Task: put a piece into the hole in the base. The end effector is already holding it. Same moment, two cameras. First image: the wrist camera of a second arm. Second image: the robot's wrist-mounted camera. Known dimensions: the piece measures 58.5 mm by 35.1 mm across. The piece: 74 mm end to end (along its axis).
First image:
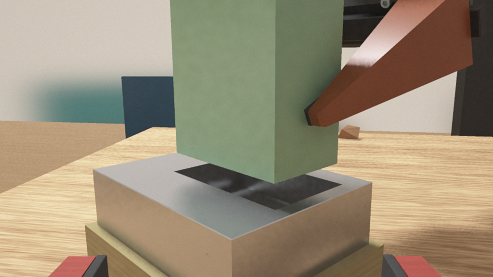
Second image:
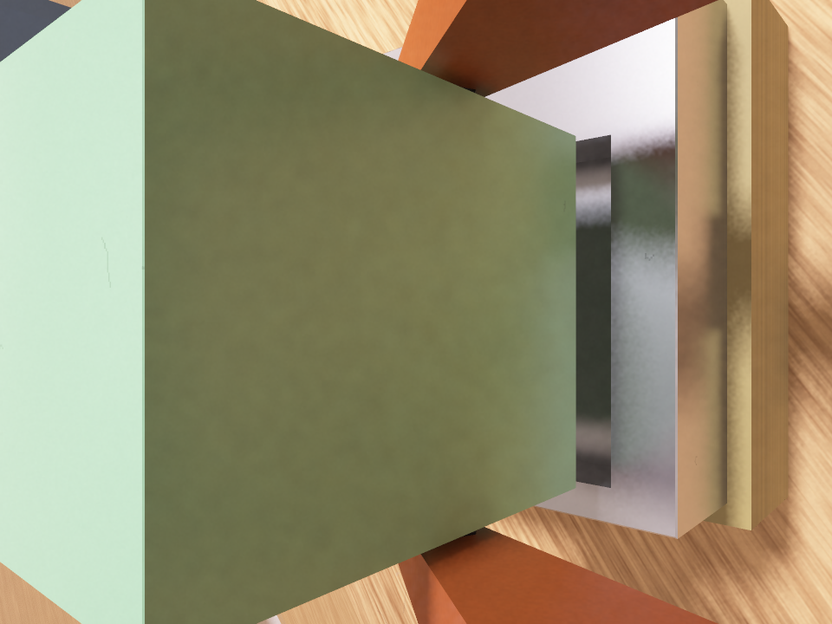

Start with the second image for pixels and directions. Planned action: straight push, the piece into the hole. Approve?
Yes. It's lined up and straight, so slide it straight in.
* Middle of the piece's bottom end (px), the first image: (252, 158)
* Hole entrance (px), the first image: (253, 177)
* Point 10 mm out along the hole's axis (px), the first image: (253, 154)
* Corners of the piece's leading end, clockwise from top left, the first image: (176, 152), (237, 140), (337, 163), (274, 184)
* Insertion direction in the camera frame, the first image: [0.01, 0.98, 0.21]
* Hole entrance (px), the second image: (517, 311)
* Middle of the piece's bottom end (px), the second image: (489, 312)
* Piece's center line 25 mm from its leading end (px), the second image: (396, 312)
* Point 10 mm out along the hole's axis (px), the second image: (487, 311)
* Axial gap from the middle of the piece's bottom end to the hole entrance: 0.9 cm
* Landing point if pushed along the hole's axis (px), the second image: (514, 312)
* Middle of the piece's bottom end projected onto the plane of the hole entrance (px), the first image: (252, 177)
